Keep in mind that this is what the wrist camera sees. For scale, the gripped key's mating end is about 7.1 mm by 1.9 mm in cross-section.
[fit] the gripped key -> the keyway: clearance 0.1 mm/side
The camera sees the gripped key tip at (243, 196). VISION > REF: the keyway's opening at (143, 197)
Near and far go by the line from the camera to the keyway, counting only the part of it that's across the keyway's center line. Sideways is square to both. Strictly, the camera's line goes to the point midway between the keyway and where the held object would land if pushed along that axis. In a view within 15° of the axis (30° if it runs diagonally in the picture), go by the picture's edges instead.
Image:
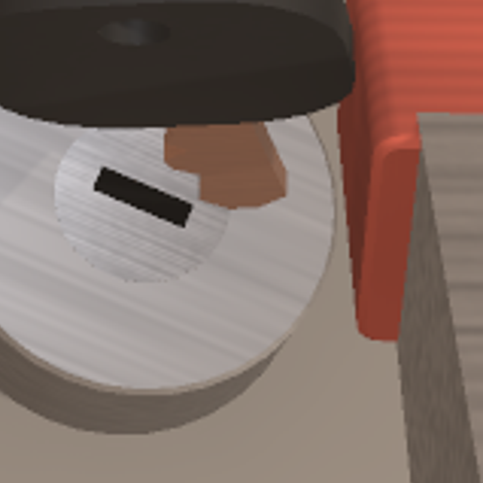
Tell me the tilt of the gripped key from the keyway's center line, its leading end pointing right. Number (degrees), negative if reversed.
15
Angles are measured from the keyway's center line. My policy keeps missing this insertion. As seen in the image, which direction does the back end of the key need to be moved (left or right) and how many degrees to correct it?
Right, 15 degrees
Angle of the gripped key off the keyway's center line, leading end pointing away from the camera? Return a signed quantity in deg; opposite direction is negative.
12
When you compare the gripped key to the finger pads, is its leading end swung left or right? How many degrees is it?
11° right
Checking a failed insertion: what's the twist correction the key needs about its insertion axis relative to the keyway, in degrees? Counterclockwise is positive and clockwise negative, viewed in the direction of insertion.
-21°
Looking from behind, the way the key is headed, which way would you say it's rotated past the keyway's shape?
Counterclockwise.
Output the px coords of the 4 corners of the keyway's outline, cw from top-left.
(102, 165), (193, 204), (183, 228), (91, 189)
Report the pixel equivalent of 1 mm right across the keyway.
13.6
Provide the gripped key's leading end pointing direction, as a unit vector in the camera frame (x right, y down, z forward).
[0.13, 0.29, 0.95]
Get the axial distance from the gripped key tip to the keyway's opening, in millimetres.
2.0
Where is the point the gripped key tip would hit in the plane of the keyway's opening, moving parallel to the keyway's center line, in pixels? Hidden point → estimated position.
(238, 205)
